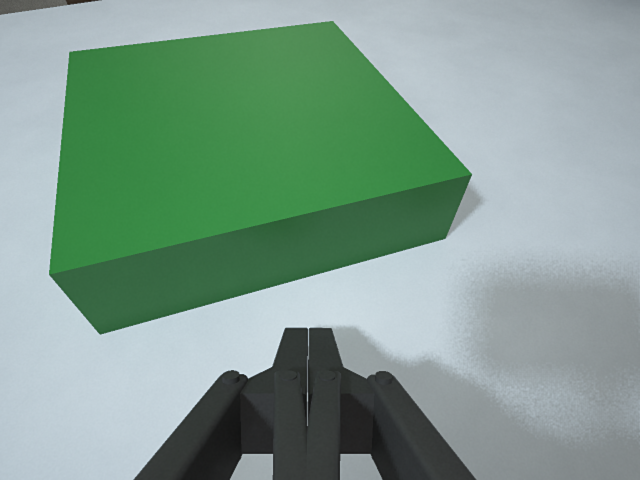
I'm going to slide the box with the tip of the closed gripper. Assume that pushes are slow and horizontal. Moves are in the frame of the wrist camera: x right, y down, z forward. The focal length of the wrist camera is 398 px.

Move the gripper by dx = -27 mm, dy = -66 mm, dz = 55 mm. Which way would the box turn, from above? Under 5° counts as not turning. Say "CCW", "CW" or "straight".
straight

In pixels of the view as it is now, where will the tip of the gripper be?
[258, 188]

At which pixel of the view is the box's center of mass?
[245, 139]
